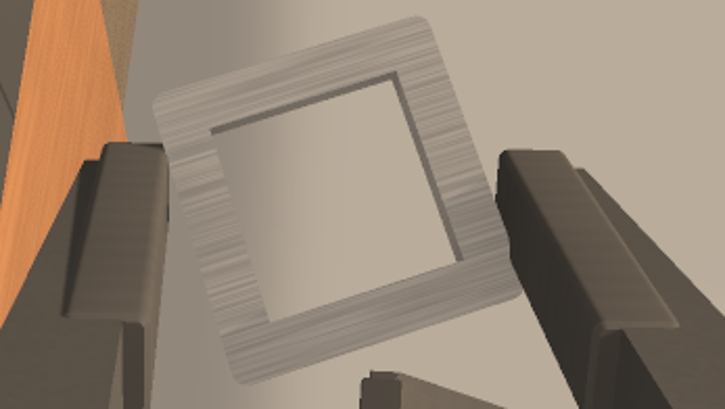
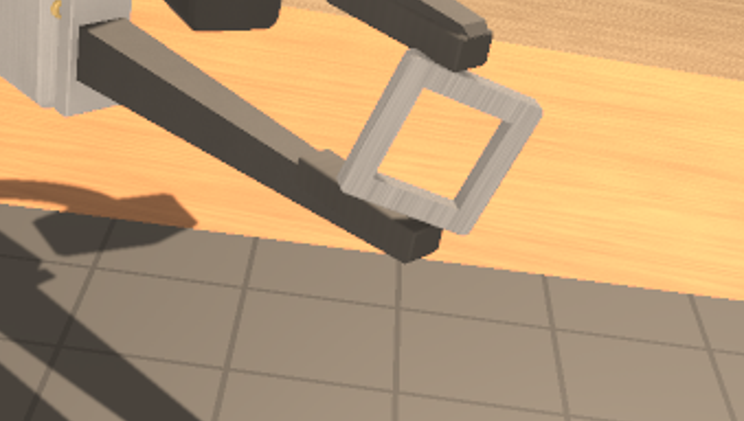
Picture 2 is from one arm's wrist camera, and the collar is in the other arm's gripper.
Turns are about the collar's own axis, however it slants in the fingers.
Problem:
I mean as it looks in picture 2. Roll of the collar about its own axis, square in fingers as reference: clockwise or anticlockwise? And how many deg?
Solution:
Clockwise, 18.2°
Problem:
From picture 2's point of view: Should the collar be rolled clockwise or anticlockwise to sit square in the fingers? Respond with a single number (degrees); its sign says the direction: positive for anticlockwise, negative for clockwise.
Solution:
18.2
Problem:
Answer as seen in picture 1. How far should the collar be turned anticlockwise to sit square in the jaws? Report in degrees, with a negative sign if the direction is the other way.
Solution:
-18.2
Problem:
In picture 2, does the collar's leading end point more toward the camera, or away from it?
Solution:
Toward
